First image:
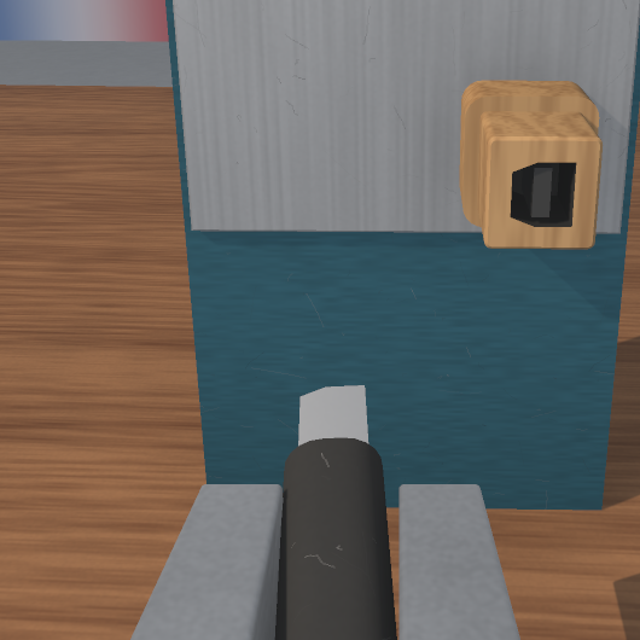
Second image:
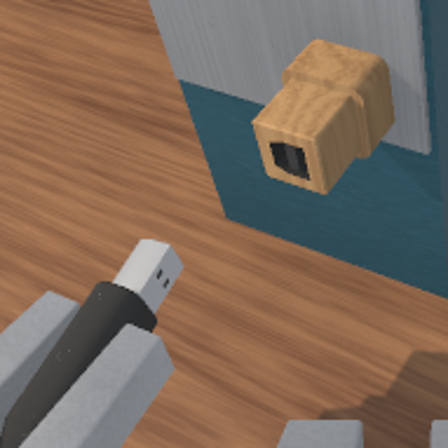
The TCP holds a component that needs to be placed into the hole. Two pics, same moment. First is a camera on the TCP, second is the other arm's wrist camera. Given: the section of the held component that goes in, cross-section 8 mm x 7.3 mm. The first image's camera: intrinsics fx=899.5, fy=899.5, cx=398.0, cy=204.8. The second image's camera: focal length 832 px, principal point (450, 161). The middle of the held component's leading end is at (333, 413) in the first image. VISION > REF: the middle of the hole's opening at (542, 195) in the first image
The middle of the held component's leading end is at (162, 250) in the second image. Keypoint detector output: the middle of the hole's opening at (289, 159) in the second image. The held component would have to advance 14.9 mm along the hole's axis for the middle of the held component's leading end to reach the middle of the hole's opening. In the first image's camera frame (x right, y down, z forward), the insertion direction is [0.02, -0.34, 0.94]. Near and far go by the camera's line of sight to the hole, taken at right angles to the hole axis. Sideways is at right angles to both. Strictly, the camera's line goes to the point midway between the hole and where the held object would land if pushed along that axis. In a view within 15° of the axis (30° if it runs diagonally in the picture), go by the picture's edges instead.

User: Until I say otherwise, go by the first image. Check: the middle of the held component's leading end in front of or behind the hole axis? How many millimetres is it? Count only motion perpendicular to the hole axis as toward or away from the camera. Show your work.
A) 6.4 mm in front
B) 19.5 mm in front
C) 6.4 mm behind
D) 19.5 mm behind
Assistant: The first image: tip at (333, 413), hole at (542, 195)
The second image: tip at (162, 250), hole at (289, 159)
Let g be the gap along the axis, d the offset away from the first image's camera, and s the offset to the right in the first image
s ≈ -26.3 mm
In the first image it looks 14.2 mm out along the axis: 0.35 g + 0.88 d + 0.31 s = 14.2
In the second image it looks 29.7 mm out along the axis: 0.84 g + 0.41 d - 0.35 s = 29.7
Solving: g = 14.9 mm, d = 19.5 mm
Answer: D

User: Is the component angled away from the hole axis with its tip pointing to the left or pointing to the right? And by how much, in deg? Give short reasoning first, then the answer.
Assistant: Tip at (333, 413)
20 mm back along its center line: (335, 551)
If it were straight, that would be at (315, 531)
The difference has a component of 17.1 px to the right
At about 10.57 px/mm, that's 17.1 / 10.57 = 1.6 mm
Its back end leans asin(1.6 / 20) = 5° that way, so its tip points to the left
Answer: Left, 5°

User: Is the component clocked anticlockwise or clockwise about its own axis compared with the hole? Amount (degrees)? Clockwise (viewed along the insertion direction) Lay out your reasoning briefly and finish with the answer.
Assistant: Across its tip, its midline runs from (301, 414) to (365, 411)
Matched to the hole, that would run from (301, 414) to (365, 411)
So it's rolled about 0°
Answer: 0°

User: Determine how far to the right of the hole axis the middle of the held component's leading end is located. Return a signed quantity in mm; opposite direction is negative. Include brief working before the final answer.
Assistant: Tip at (333, 413), hole at (542, 195)
Gap along the axis ≈ 14.9 mm
Pushed straight in, it lands at (343, 349)
Its miss has a component of 209.1 px to the left
Scale that way ≈ 7.95 px/mm
Offset = 209.1 / 7.95 = 26.3 mm
Answer: -26.3

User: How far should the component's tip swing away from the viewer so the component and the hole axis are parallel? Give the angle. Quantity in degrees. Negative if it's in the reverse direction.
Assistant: 7

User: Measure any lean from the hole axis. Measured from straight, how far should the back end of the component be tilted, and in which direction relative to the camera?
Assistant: 7°, toward the camera

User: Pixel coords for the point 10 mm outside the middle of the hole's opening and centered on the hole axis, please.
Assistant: (554, 224)

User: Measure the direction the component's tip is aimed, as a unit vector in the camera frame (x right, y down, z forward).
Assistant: [-0.07, -0.45, 0.89]

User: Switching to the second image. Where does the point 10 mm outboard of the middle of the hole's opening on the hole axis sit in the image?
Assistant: (258, 196)

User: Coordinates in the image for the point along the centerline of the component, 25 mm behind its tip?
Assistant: (89, 362)

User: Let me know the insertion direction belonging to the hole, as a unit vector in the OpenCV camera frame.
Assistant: [0.42, -0.65, 0.63]

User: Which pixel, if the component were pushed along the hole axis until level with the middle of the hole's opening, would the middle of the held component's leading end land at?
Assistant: (208, 199)

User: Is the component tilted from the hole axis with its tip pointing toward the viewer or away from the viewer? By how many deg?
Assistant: Toward, 2°
